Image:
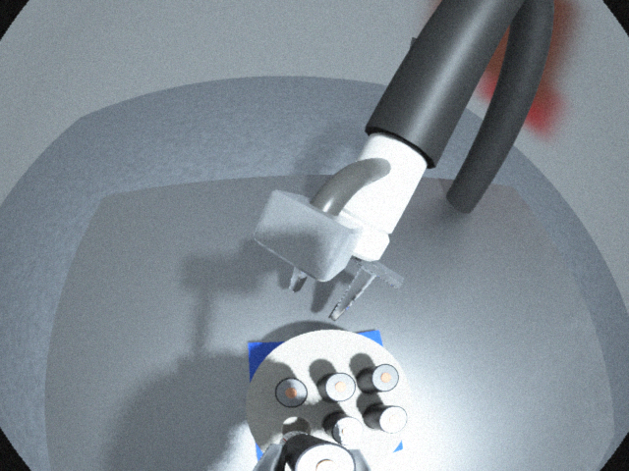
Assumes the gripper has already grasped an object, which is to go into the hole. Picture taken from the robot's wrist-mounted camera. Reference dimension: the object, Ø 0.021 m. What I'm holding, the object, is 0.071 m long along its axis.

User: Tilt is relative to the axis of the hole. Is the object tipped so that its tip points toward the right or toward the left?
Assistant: Its tip points toward the left.
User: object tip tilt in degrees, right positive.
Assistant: -7.0
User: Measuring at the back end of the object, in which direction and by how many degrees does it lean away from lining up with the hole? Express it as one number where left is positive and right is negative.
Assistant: -7.0°
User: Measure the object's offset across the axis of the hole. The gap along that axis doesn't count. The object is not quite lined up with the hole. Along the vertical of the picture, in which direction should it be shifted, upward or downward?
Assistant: Upward
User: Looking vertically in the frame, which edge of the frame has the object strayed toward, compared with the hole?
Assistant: The bottom edge
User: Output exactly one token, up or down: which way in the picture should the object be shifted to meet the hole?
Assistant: up
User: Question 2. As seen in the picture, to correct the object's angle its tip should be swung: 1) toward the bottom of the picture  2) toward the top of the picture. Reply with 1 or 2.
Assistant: 2
